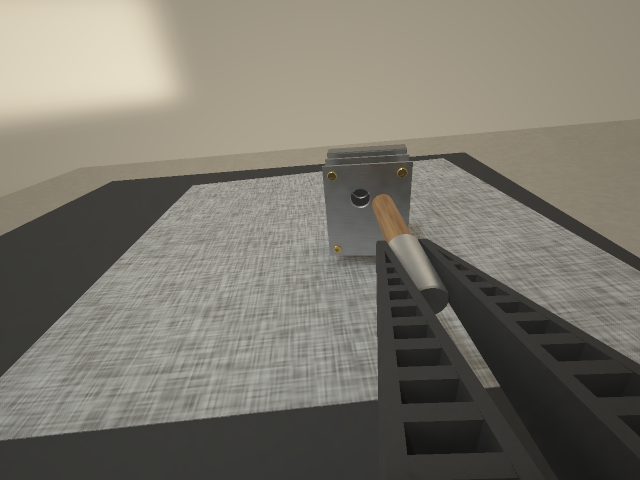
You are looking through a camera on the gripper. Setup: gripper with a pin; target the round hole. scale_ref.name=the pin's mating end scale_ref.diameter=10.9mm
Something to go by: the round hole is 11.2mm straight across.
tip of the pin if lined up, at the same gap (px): [359, 210]
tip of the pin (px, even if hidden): [381, 203]
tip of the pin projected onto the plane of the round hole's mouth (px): [380, 191]
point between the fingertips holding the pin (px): [401, 245]
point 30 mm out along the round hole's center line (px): [359, 221]
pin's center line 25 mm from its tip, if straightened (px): [384, 225]
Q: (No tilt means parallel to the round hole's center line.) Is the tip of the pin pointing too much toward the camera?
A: Yes
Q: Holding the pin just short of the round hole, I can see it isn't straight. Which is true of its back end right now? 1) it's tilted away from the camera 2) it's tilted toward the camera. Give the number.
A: 1
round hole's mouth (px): [360, 198]
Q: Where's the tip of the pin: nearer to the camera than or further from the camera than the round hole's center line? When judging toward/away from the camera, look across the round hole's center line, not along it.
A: nearer
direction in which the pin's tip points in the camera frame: [-0.01, -0.52, 0.85]
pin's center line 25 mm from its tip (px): [392, 226]
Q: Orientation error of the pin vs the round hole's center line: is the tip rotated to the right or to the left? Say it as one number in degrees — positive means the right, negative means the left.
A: -8
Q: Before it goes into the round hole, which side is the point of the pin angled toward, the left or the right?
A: It's angled toward the left.
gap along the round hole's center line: 0.017 m
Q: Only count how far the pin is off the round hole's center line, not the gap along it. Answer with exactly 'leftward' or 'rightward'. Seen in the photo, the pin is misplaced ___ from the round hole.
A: rightward
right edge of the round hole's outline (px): [369, 197]
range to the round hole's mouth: 17.2 cm
